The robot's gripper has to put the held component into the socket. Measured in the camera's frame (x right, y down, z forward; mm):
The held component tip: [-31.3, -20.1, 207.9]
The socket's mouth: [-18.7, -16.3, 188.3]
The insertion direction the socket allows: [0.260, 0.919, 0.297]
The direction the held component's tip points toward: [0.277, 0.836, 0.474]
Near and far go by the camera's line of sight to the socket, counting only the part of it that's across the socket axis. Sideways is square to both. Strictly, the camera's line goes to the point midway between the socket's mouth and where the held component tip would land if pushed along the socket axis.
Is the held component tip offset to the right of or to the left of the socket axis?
left
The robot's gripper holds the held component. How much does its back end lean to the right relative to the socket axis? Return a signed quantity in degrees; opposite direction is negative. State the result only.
-3
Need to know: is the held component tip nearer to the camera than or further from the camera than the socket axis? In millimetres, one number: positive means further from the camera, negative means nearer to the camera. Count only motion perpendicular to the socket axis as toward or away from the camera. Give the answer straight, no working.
21.9
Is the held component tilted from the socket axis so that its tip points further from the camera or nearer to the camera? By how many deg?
further, 11°
